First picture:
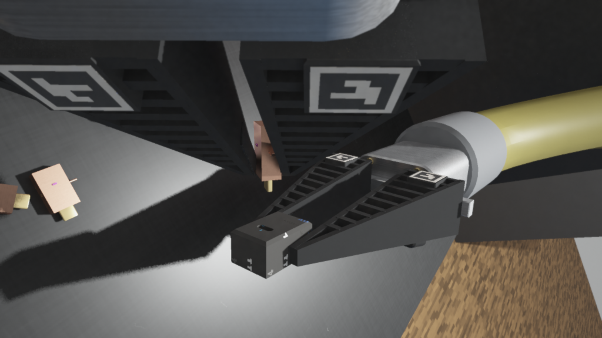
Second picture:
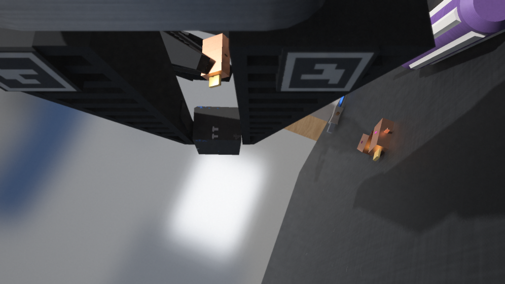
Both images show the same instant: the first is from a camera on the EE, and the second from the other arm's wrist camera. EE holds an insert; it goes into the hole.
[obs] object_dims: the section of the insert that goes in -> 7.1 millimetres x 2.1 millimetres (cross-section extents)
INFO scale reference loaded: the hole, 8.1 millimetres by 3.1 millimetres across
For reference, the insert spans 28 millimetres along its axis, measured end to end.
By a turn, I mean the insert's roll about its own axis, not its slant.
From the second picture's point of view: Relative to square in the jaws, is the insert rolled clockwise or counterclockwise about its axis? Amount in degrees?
20 degrees clockwise
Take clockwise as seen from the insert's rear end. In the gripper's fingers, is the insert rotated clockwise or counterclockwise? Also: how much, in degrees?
20 degrees counterclockwise
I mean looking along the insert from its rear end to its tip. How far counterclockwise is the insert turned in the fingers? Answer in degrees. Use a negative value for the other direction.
20
